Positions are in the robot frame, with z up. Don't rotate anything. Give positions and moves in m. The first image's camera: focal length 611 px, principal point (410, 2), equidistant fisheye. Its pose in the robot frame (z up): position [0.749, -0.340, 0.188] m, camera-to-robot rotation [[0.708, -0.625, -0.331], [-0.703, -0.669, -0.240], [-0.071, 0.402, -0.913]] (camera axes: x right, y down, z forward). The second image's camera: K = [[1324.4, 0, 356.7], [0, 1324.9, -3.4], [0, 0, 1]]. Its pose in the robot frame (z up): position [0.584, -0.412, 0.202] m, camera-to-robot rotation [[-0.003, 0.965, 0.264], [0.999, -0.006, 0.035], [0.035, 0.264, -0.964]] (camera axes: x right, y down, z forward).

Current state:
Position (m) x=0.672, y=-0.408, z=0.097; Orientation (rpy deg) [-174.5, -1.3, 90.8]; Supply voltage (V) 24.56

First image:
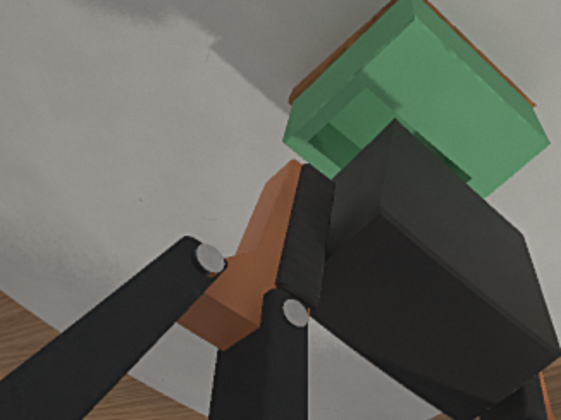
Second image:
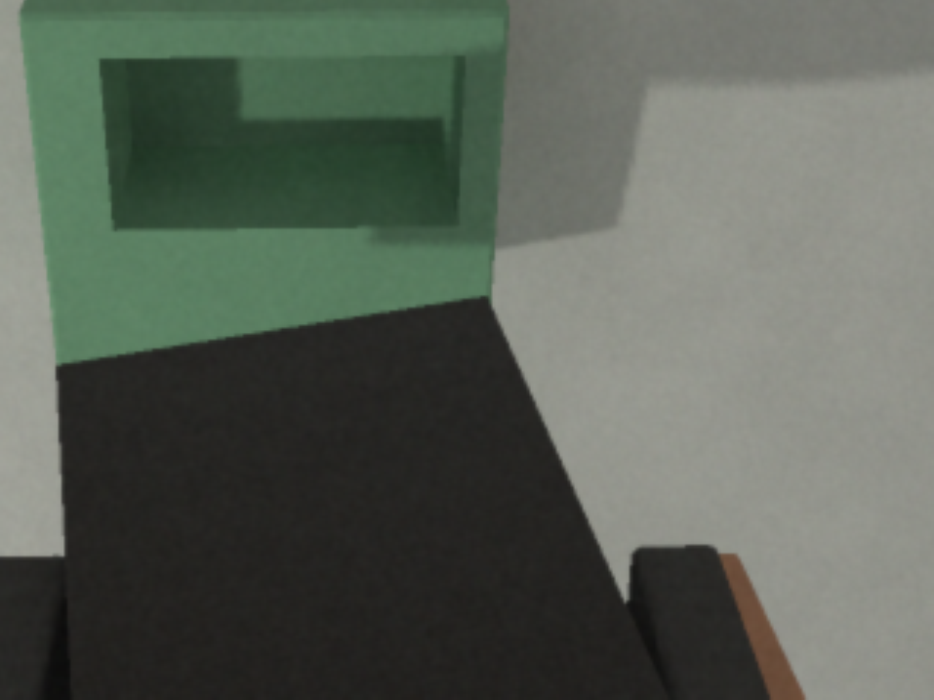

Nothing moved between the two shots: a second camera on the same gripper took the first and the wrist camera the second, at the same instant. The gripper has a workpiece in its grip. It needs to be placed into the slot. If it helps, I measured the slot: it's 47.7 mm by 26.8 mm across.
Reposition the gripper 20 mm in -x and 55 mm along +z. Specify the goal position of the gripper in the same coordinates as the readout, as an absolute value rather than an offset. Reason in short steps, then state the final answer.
Now at x=0.672, y=-0.408, z=0.097
Move by x=-0.020, y=0.000, z=0.055
x: 0.672 - 0.020 = 0.652
y: -0.408 + 0.000 = -0.408
z: 0.097 + 0.055 = 0.152
Answer: x=0.652, y=-0.408, z=0.152
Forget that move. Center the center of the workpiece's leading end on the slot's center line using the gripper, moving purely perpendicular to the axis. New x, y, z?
x=0.661, y=-0.408, z=0.099
